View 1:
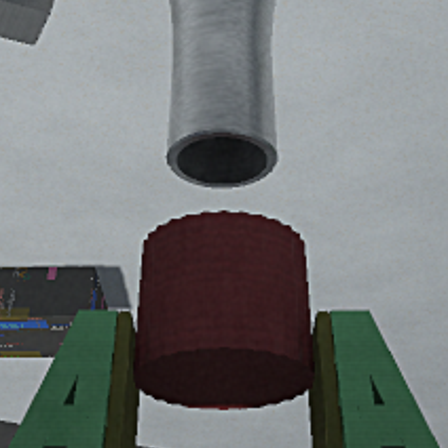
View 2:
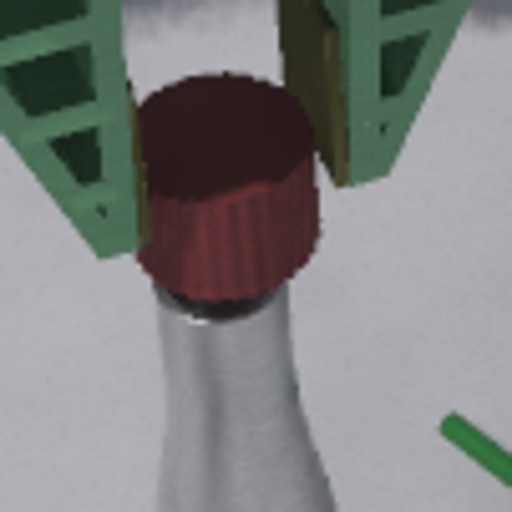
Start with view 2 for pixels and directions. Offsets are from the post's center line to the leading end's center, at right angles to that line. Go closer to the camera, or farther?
Farther.
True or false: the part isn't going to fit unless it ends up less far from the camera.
False
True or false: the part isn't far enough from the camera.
True
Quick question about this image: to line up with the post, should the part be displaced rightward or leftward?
It should be displaced leftward.
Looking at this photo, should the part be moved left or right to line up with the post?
It should be moved left.
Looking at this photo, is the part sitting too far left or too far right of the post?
It's sitting too far right.
